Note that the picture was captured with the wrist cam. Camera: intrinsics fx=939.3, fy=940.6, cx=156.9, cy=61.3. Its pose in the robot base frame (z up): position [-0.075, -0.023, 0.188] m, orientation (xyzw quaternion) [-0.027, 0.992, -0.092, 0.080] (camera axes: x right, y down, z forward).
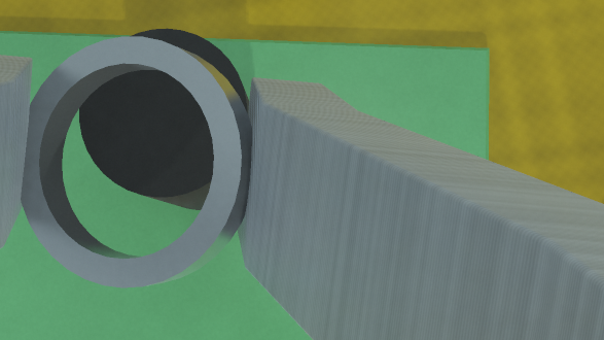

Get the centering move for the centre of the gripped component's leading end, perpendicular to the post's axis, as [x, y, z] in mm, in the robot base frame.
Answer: [-1.1, -7.8, 0.0]
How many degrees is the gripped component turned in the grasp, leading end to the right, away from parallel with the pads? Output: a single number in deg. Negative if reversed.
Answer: 25
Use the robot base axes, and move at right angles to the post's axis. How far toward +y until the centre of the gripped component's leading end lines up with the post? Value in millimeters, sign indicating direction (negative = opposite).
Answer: -8
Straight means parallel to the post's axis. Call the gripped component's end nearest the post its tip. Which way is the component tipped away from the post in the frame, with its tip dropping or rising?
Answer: rising
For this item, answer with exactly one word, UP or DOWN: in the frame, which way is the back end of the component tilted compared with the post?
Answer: DOWN
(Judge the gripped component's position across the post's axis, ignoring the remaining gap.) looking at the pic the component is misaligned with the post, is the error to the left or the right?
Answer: to the left
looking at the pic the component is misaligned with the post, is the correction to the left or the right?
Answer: to the right
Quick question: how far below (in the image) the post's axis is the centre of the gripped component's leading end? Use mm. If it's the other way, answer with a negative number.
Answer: 8
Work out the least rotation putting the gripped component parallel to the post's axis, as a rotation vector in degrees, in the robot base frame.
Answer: [3, -15, 0]
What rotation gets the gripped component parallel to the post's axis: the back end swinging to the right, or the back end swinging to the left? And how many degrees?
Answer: right, 15 degrees
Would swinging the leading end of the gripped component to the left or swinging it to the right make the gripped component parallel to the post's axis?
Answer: left
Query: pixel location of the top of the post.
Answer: (161, 111)
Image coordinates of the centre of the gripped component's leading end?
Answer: (143, 161)
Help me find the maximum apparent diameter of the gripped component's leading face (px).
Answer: 240 px
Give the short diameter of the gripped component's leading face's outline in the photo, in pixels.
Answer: 215 px
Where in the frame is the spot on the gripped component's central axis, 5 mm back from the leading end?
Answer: (127, 160)
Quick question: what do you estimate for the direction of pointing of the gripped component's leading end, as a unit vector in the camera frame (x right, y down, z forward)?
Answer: [0.41, 0.14, 0.90]
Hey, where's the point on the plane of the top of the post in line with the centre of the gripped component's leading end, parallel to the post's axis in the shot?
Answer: (150, 165)
